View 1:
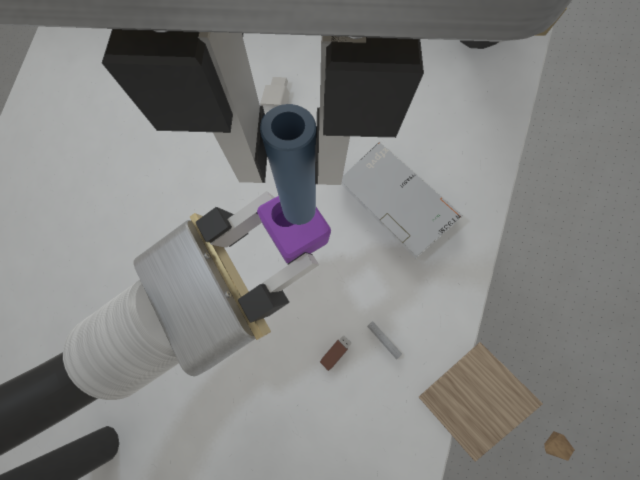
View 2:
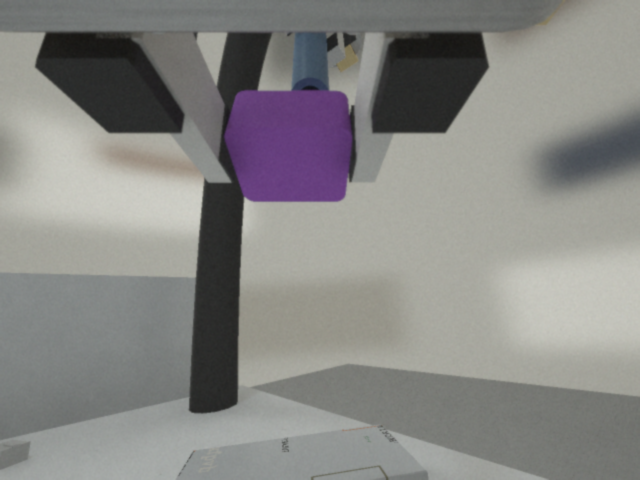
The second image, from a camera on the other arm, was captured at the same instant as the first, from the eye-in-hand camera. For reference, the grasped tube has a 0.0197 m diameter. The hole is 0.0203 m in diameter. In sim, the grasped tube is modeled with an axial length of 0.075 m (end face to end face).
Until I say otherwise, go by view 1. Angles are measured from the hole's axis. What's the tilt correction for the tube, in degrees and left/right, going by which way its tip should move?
2° left

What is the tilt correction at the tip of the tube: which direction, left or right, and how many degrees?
Left, 2°

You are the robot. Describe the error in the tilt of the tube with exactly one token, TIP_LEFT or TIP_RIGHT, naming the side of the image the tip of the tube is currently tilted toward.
TIP_RIGHT

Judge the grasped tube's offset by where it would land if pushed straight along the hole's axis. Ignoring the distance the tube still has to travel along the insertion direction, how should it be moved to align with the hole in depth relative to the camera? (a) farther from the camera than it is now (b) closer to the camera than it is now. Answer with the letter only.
a

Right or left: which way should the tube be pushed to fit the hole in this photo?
It should be pushed to the left.
